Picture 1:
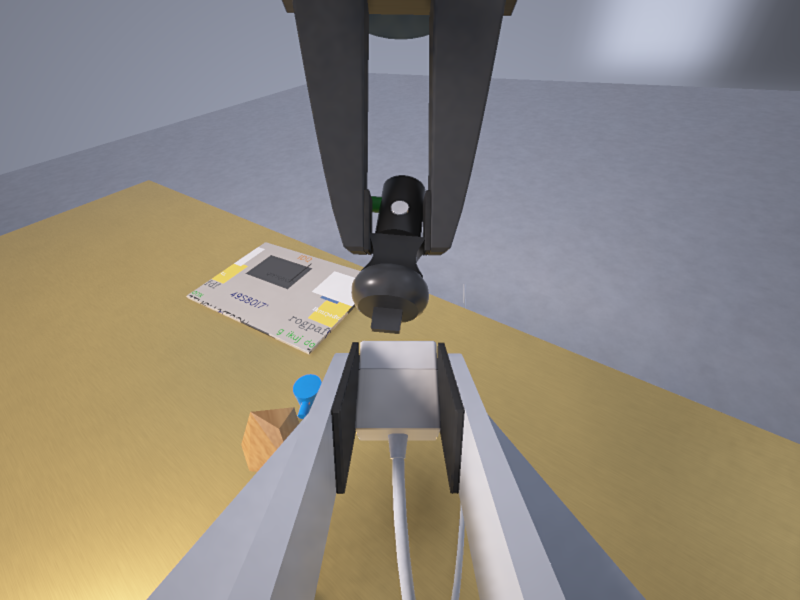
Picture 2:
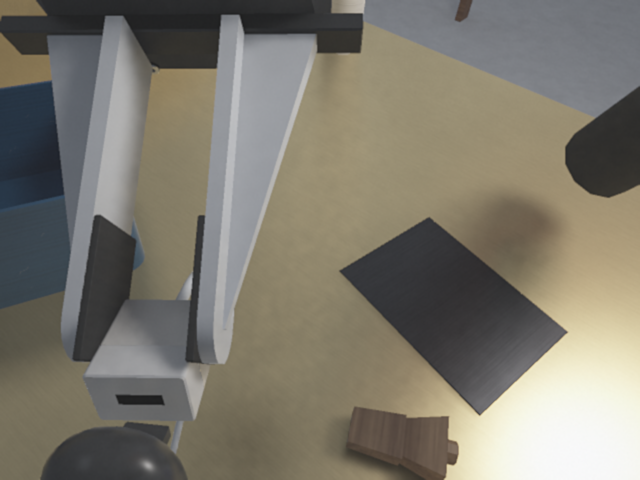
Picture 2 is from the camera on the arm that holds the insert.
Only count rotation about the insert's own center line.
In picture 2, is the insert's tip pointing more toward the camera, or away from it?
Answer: away
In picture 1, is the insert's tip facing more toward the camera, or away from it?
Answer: toward
